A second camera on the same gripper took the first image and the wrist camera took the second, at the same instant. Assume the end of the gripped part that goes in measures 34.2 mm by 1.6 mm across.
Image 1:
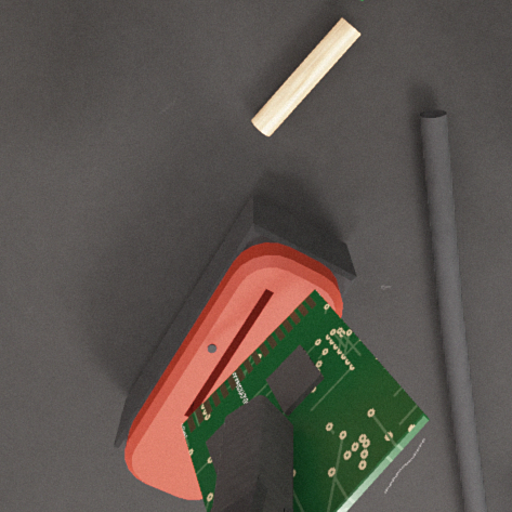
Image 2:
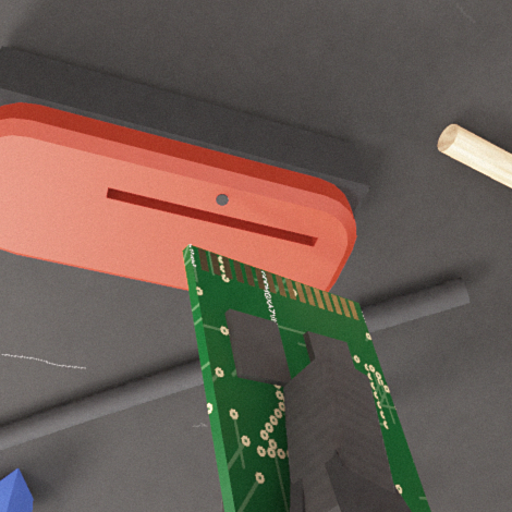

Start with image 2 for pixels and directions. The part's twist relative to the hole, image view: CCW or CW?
CW

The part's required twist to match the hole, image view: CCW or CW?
CCW

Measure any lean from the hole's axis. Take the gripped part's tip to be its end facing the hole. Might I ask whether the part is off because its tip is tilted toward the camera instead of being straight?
Yes

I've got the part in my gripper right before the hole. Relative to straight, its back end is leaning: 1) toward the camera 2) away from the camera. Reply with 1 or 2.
2

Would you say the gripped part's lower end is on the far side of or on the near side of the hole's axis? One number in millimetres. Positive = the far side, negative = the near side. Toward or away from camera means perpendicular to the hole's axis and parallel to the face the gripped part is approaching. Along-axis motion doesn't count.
3

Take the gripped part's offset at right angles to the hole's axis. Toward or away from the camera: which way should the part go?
Toward the camera

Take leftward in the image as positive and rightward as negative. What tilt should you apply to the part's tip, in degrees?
-7.3°
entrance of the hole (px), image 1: (228, 355)
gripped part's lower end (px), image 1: (251, 357)
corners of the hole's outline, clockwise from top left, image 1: (266, 288), (274, 292), (192, 418), (183, 415)
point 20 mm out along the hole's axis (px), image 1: (224, 429)
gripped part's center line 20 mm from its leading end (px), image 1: (289, 426)
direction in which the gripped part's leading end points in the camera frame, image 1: [-0.34, -0.16, 0.93]
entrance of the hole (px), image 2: (215, 218)
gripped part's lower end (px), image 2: (279, 278)
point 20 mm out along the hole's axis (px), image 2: (216, 301)
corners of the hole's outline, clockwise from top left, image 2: (108, 187), (318, 237), (313, 246), (105, 197)
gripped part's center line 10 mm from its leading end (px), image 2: (294, 336)
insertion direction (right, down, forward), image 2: [-0.04, -0.63, 0.77]
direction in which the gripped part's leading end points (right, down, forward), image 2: [-0.18, -0.80, 0.57]
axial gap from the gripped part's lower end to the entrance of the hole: 12 mm
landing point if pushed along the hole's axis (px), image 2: (273, 232)
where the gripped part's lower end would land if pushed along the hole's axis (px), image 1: (251, 319)

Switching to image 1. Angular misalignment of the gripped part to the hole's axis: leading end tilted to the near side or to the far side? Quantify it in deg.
5.4° to the far side

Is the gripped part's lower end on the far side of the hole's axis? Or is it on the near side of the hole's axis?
near side

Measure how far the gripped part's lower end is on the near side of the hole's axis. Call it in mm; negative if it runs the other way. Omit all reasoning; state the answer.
9
